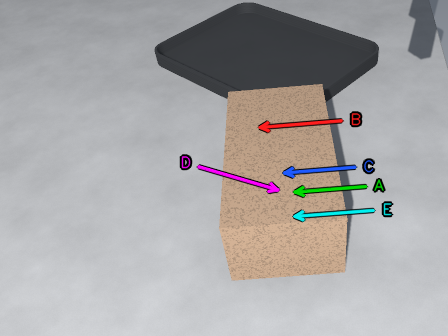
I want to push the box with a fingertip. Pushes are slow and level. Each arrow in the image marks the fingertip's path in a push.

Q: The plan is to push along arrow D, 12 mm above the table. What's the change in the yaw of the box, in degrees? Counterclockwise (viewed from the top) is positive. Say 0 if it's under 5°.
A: 0
